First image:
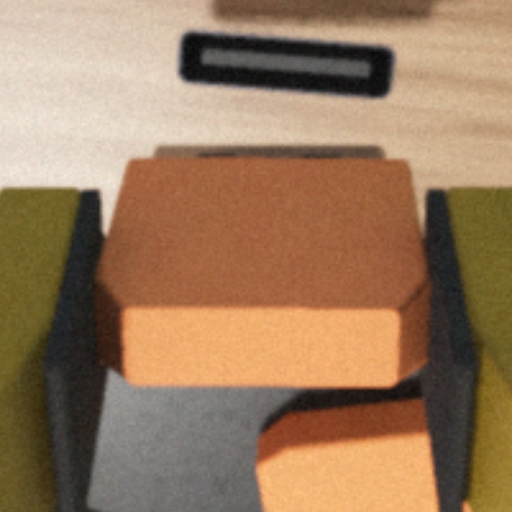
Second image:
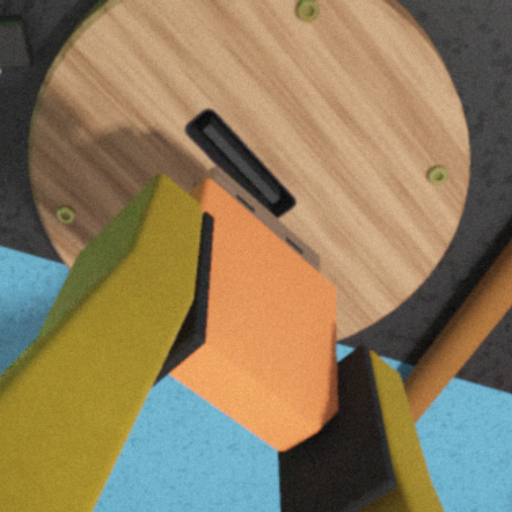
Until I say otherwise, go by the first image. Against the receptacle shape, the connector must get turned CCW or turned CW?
CW

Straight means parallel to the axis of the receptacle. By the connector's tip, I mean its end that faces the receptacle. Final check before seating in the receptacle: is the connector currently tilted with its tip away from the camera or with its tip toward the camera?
It is tilted with its tip 4° away from the camera.

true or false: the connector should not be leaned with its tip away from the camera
true

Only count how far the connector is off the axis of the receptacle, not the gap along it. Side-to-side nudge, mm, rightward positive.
2.0 mm

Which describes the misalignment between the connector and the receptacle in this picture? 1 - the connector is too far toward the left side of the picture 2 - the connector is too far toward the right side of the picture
1

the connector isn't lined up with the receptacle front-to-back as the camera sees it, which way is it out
back, away from the camera
